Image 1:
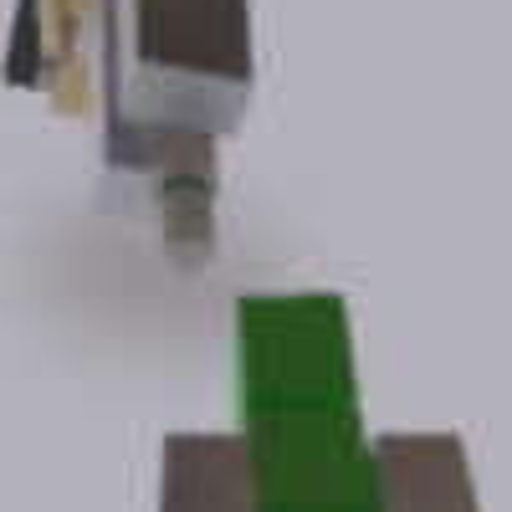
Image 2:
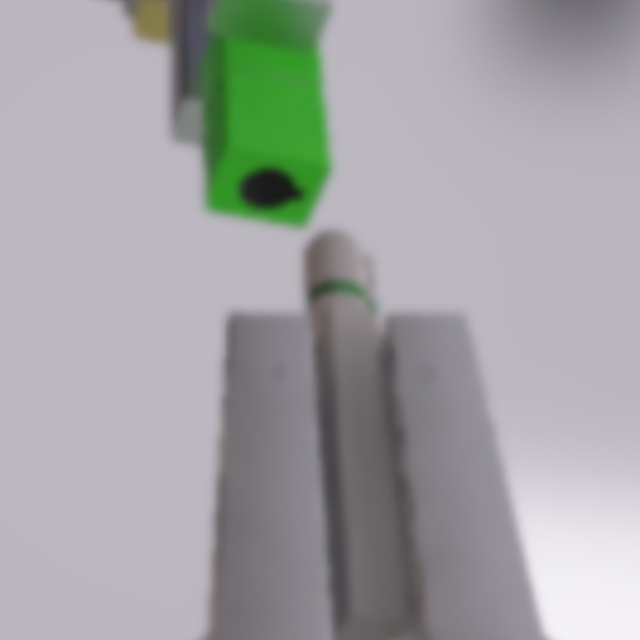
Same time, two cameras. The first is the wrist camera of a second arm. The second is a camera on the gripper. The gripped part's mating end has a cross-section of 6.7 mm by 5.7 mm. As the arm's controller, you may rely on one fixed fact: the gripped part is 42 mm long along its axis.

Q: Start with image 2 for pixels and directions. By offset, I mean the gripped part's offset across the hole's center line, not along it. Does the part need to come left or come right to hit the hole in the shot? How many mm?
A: Left, 6.0 mm

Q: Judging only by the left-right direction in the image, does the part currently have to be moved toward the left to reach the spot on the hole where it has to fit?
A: Yes

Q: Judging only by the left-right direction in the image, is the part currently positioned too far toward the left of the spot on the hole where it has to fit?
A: No

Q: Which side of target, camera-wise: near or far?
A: Near.

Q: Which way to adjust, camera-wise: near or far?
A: Far.
